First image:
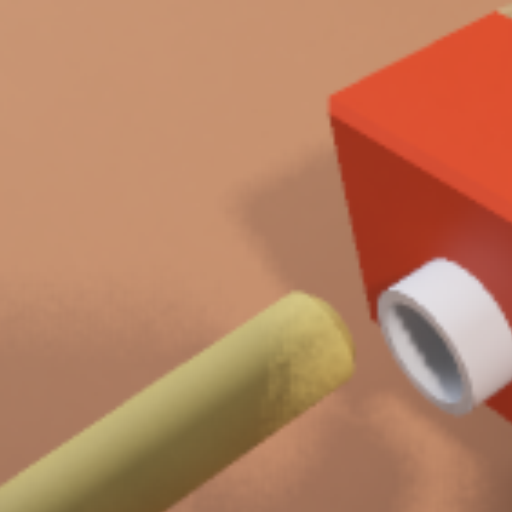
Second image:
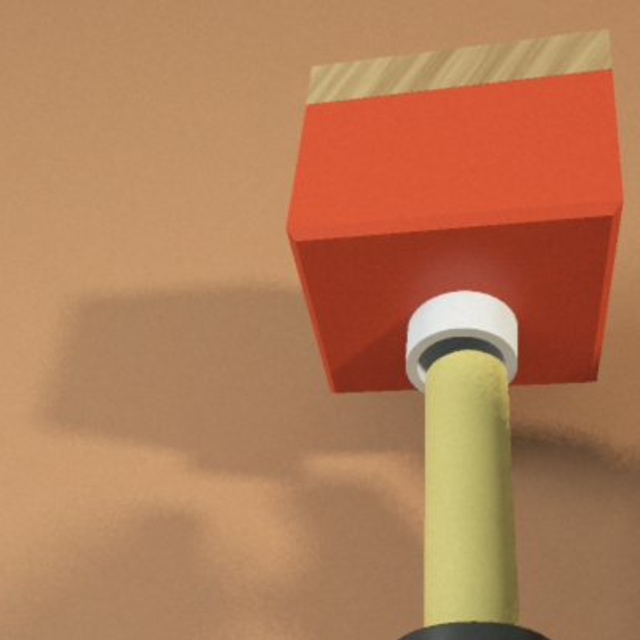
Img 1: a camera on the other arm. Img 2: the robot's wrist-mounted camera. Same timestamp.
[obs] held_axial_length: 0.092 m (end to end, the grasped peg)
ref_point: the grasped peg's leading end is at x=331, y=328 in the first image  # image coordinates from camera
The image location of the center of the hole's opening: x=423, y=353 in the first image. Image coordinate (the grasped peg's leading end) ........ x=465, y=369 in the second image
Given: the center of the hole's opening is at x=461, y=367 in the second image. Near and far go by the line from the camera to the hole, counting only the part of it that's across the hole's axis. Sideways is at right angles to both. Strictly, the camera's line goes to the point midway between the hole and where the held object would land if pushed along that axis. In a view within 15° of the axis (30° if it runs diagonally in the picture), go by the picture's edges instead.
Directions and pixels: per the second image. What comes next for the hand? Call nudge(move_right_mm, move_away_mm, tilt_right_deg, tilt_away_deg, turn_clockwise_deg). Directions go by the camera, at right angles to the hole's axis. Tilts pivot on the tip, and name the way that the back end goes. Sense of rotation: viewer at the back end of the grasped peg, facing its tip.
nudge(-0.9, 16.6, -2, 0, 0)
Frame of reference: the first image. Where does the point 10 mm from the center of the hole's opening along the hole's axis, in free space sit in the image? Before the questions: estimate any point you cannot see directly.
x=371, y=389
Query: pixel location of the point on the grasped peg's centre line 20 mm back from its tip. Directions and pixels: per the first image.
x=211, y=411
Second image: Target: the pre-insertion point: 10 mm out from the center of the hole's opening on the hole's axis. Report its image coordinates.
x=459, y=408
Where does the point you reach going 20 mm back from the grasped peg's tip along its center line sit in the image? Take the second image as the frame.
x=468, y=467
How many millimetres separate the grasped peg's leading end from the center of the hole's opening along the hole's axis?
15 mm
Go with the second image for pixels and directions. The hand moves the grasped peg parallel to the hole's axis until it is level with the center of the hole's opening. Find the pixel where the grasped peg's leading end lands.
x=467, y=304
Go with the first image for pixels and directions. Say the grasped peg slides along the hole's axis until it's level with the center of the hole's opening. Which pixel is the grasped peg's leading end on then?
x=416, y=274
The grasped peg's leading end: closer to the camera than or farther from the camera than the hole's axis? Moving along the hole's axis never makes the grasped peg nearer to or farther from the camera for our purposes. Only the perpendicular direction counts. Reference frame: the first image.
closer
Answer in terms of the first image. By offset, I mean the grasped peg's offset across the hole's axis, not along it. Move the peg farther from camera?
Yes
